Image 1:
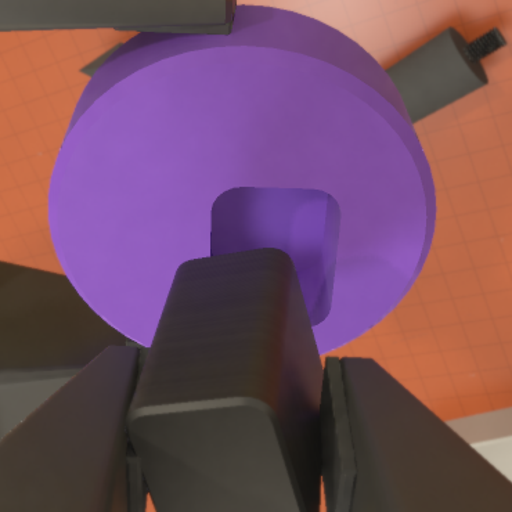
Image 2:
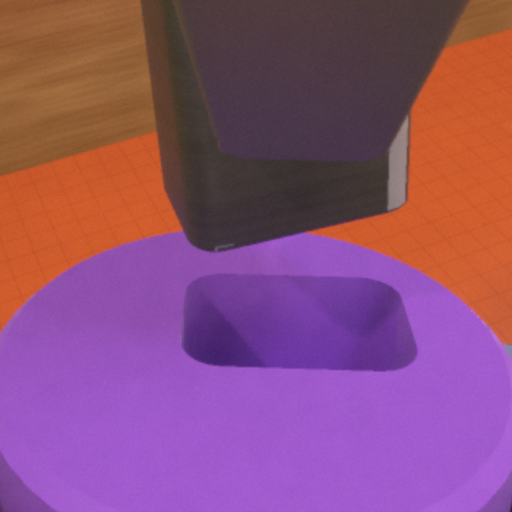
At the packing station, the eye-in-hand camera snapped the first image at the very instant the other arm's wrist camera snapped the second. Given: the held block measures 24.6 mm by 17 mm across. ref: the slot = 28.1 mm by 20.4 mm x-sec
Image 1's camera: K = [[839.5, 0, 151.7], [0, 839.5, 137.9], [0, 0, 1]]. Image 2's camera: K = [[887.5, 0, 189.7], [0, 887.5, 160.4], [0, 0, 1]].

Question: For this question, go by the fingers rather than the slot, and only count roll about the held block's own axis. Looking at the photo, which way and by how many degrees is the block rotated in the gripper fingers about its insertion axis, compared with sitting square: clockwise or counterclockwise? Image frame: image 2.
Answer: counterclockwise, 17°
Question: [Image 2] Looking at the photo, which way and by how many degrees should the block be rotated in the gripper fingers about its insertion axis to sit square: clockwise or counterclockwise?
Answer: clockwise, 17°
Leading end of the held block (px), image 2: (281, 193)
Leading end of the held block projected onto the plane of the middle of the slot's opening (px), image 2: (274, 336)
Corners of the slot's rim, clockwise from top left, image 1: (211, 185), (343, 189), (328, 329), (208, 324)
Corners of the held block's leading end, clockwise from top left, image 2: (164, 180), (350, 140), (411, 207), (199, 257)
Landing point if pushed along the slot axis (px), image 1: (248, 246)
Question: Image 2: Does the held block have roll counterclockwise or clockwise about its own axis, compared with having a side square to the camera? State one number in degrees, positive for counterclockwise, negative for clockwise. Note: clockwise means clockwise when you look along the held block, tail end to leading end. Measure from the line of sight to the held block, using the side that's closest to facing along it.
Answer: 18
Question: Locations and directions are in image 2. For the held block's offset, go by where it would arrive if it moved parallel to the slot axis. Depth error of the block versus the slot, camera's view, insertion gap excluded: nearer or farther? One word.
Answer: nearer
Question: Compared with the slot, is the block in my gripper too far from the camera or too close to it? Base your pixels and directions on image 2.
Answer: It's too close to the camera.
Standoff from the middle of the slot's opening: 19 mm
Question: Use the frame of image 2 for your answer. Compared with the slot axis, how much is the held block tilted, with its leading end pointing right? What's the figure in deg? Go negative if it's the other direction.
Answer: 4
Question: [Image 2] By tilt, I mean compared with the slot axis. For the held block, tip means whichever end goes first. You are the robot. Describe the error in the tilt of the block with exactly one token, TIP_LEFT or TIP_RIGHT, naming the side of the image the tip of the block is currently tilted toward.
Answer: TIP_RIGHT
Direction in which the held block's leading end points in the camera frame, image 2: [0.09, 0.86, 0.51]
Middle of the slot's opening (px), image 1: (272, 260)
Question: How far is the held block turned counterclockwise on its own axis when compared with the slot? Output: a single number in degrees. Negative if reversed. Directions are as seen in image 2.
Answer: 17
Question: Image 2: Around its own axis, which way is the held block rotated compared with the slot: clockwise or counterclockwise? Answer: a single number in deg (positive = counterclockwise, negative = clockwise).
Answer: 17
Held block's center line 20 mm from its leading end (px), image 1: (234, 422)
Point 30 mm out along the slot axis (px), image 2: (309, 90)
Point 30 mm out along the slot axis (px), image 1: (282, 397)
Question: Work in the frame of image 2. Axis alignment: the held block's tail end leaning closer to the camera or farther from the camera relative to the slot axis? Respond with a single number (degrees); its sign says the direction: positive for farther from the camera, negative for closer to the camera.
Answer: -8
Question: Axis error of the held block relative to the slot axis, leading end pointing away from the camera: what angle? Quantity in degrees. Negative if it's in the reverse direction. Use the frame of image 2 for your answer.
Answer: 8
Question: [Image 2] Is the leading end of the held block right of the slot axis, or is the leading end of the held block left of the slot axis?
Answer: Left
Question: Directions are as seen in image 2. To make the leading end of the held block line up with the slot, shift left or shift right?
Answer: Right
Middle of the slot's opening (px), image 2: (295, 318)
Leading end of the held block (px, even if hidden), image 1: (250, 325)
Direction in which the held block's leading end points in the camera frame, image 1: [0.21, -0.39, 0.90]
